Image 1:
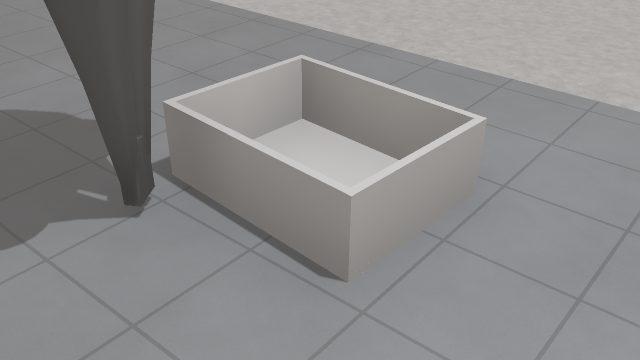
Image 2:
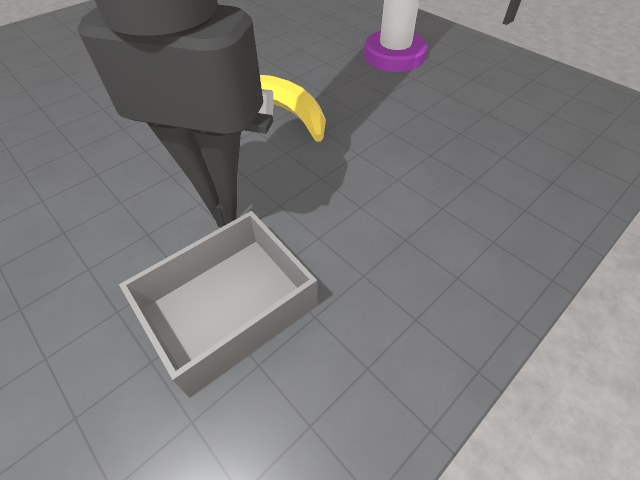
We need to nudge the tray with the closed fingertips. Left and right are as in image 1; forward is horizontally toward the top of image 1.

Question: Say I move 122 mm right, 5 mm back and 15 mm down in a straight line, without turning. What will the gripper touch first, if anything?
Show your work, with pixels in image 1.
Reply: Path of the gripper's tip: (139, 195) to (412, 230)
Height above the table: 6 mm to -8 mm
After 19 mm, a finger hits the tray at (194, 117).
Answer: The tray
